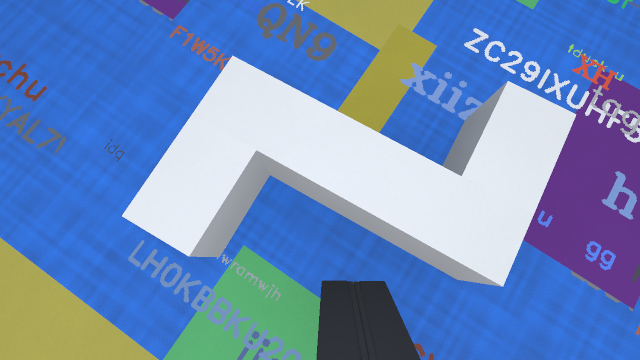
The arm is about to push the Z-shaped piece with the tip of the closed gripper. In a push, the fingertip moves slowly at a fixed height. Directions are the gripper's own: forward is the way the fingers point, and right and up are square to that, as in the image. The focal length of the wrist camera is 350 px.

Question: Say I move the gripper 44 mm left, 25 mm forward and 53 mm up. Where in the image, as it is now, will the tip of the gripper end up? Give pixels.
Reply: [204, 106]

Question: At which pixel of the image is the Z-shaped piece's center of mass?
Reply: [352, 175]

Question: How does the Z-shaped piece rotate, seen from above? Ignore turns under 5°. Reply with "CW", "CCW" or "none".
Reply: CW
